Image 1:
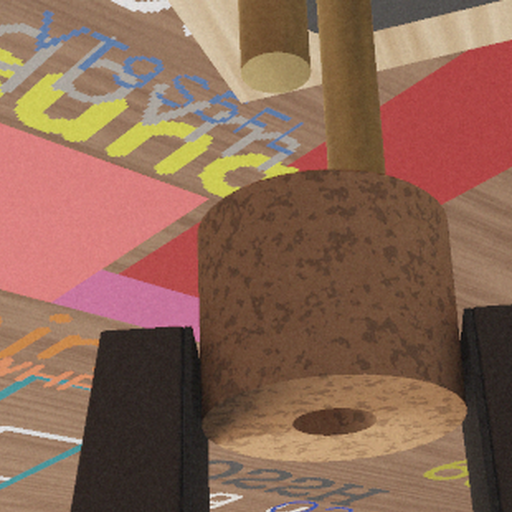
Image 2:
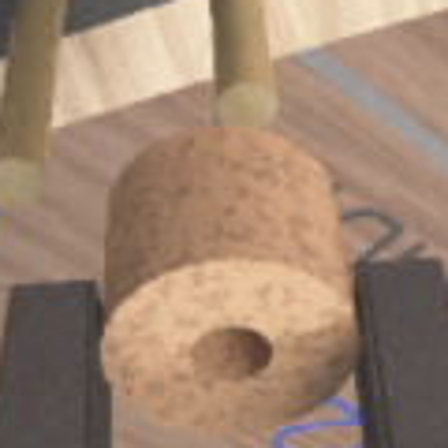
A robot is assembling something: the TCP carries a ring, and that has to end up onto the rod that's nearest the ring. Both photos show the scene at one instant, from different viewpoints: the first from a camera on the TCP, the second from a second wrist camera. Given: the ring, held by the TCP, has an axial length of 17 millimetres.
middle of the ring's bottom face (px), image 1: (322, 231)
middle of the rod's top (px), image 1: (276, 73)
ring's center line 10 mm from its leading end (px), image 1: (329, 338)
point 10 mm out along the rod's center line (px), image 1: (281, 169)
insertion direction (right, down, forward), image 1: [-0.07, -0.94, 0.34]
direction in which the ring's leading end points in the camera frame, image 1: [-0.06, -0.94, 0.34]
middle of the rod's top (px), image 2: (246, 108)
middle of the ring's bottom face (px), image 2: (221, 215)
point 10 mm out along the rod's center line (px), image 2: (252, 168)
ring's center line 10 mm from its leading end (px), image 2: (226, 291)
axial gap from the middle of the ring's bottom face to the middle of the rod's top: 16 mm
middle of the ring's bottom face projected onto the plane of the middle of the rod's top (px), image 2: (215, 111)
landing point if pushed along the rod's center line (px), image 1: (312, 70)
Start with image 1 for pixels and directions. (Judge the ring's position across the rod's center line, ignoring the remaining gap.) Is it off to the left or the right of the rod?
right
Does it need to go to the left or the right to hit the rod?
left
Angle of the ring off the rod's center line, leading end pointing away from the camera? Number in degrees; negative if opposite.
0
